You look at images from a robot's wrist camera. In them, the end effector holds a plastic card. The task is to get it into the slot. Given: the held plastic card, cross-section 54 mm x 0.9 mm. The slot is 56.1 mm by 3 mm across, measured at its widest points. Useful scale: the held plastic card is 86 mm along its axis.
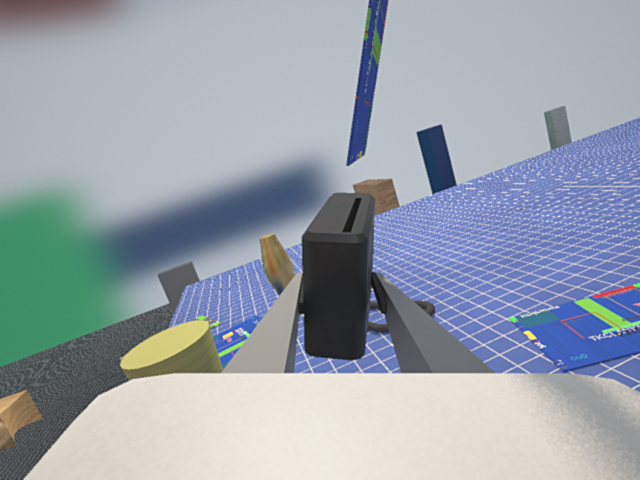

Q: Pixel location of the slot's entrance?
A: (353, 212)
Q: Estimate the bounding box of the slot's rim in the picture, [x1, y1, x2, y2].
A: [341, 197, 361, 232]
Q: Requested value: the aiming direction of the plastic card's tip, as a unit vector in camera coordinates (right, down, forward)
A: [-0.12, 0.95, 0.30]
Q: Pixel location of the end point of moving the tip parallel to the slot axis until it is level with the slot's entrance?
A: (356, 214)
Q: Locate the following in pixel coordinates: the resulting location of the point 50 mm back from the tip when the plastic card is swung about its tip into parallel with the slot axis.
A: (360, 8)
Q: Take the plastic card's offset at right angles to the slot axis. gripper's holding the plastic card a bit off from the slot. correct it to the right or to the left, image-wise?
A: to the left
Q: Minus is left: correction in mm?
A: -1 mm
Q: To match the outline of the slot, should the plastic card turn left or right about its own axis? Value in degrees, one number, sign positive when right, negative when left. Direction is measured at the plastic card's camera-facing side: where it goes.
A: +2.2
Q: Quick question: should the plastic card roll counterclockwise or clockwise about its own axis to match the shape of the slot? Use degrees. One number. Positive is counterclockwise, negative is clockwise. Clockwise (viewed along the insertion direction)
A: +2.2
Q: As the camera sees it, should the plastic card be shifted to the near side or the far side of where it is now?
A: the far side
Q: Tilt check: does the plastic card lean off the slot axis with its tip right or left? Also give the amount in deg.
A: left, 7.2 degrees
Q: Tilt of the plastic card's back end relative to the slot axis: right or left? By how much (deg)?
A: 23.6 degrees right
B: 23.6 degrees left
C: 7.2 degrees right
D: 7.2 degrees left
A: C
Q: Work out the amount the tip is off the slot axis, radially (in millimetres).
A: 3 mm
